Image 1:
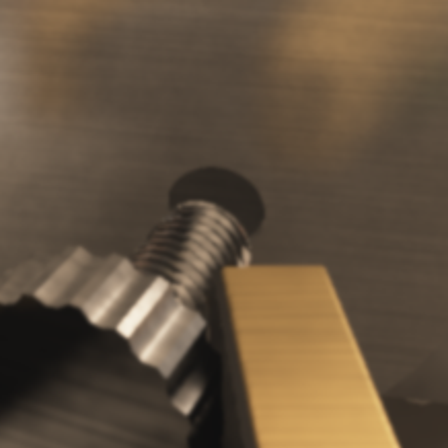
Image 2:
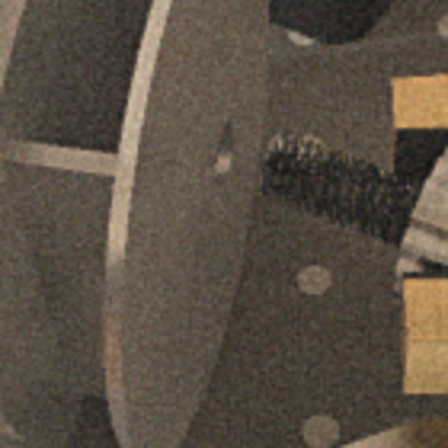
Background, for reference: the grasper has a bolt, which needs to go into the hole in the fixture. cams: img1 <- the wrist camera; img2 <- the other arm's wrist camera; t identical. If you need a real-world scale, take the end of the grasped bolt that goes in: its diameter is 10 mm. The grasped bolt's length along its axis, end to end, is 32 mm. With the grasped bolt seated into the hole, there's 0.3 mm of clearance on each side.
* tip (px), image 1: [206, 243]
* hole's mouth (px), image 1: [214, 211]
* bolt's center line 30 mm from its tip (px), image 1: [70, 414]
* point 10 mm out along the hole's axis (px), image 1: [204, 261]
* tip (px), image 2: [271, 162]
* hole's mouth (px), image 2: [224, 156]
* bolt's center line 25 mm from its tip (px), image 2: [438, 225]
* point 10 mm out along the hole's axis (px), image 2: [294, 166]
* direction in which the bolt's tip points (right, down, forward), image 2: [-0.86, -0.33, 0.38]
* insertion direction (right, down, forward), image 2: [-0.96, -0.14, 0.23]
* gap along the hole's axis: 6.9 mm
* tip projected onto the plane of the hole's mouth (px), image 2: [224, 155]
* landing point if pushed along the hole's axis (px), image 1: [214, 209]
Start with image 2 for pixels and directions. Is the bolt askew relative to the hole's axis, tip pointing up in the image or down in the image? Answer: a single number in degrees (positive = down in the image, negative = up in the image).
-12
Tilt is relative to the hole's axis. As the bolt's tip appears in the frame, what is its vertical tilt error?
Tip tilted up
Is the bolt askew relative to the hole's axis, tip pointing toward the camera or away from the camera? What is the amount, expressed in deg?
away, 10 degrees
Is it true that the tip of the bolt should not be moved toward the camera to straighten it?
No
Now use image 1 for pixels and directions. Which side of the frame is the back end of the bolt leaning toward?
Left
